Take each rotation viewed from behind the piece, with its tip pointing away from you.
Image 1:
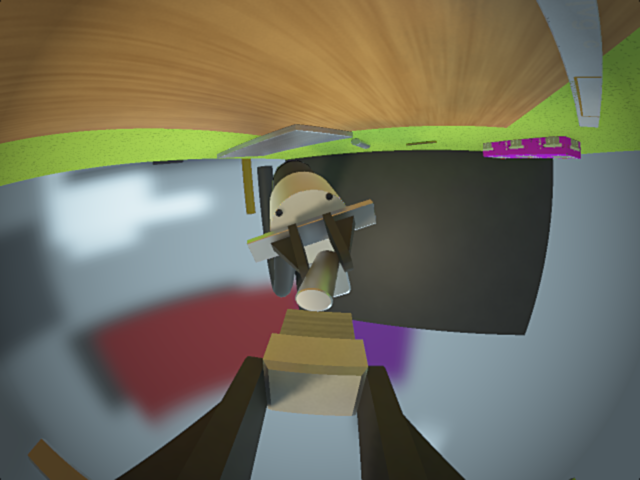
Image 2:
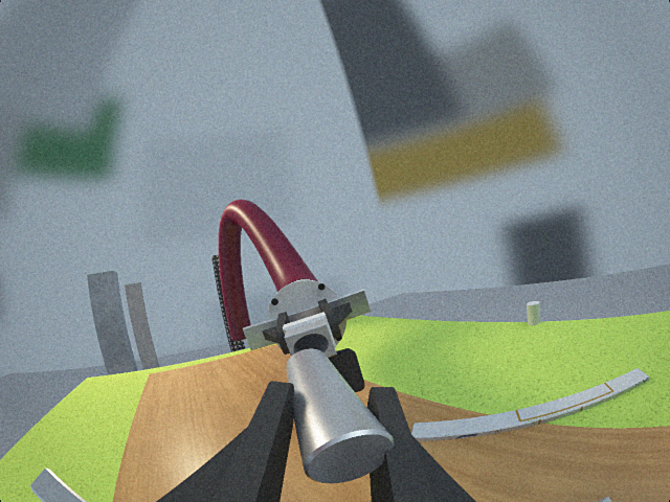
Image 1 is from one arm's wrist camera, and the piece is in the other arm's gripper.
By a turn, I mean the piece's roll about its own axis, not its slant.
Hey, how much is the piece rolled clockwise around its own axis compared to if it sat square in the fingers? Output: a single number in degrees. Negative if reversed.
-20
